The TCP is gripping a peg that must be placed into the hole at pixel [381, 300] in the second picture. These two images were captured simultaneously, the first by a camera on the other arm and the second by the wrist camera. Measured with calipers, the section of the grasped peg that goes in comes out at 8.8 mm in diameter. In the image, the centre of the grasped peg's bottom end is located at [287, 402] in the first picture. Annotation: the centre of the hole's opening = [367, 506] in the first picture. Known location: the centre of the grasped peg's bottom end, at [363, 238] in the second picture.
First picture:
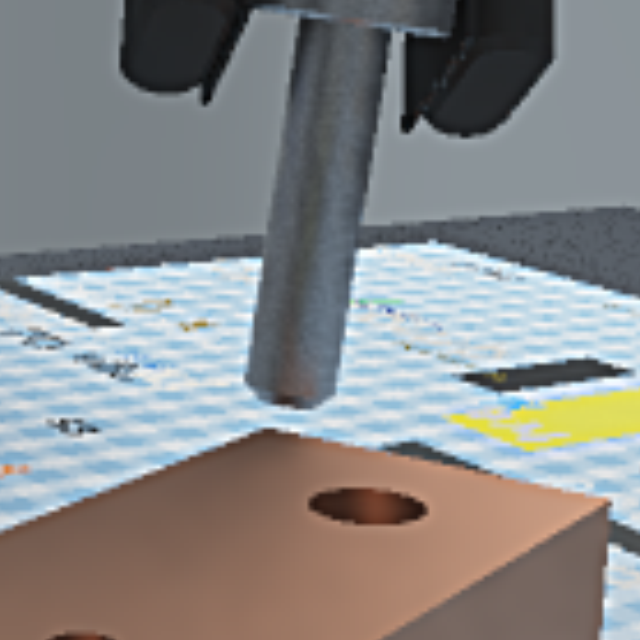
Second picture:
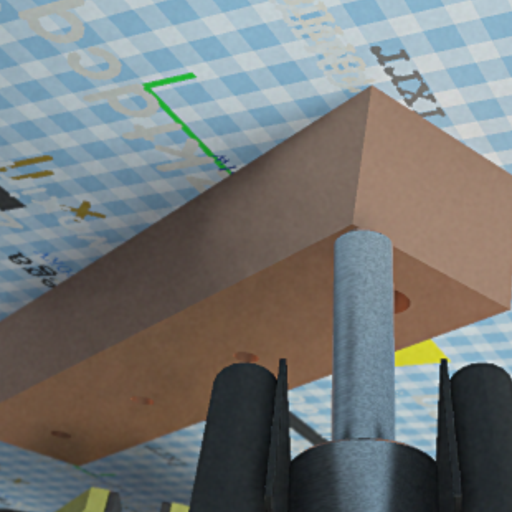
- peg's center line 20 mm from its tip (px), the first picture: [319, 194]
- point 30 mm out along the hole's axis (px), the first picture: [387, 152]
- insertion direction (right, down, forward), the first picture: [-0.04, 0.98, 0.17]
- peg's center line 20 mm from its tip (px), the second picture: [363, 357]
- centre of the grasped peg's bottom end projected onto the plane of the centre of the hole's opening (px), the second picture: [365, 225]
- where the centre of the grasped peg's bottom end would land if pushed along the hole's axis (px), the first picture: [286, 426]

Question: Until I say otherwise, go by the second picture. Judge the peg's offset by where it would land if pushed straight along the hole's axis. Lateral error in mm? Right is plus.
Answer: -4.1 mm

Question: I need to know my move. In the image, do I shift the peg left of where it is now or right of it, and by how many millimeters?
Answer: Right of it, 4.1 mm

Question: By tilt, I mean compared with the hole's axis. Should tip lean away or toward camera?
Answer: toward

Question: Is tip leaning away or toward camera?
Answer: away

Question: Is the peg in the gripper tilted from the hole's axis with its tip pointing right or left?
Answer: left

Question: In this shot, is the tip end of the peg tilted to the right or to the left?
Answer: It's tilted to the left.

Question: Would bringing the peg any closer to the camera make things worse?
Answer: Yes

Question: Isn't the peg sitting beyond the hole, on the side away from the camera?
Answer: No

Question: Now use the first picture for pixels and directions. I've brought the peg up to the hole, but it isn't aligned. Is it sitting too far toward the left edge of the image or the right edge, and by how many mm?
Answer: The left edge, 7.6 mm

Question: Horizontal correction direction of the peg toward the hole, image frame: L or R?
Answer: R

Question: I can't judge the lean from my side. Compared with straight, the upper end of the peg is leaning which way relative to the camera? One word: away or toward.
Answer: away

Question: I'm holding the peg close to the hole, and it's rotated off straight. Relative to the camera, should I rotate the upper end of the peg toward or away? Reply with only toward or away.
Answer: toward
